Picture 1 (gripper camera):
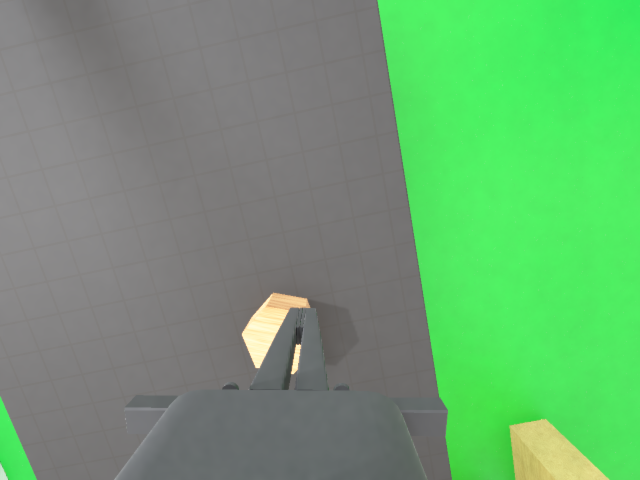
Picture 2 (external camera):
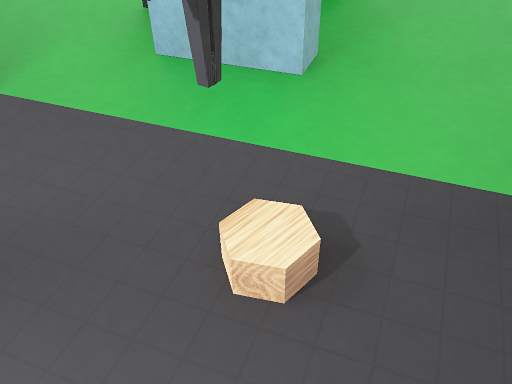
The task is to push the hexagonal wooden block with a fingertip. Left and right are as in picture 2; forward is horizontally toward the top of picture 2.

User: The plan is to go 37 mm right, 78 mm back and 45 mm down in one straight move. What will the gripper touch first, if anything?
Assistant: Nothing
